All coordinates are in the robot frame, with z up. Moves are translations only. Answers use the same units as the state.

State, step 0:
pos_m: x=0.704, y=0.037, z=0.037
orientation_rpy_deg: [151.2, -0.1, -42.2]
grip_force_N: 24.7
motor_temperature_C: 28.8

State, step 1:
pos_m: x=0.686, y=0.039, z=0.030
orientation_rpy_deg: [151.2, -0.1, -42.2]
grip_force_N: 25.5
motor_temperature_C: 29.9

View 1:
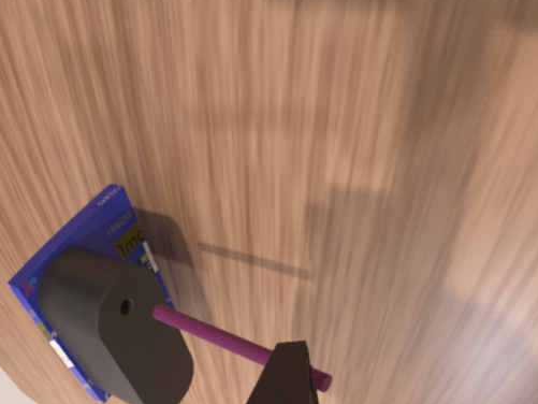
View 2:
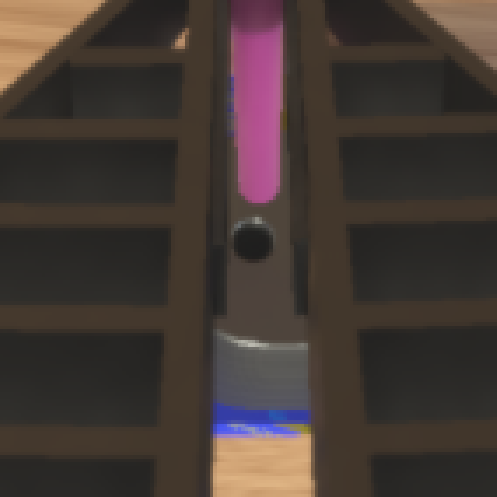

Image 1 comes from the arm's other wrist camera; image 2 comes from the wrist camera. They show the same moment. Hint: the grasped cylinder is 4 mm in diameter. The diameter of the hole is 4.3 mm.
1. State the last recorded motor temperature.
29.9 C
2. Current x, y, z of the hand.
x=0.686, y=0.039, z=0.030
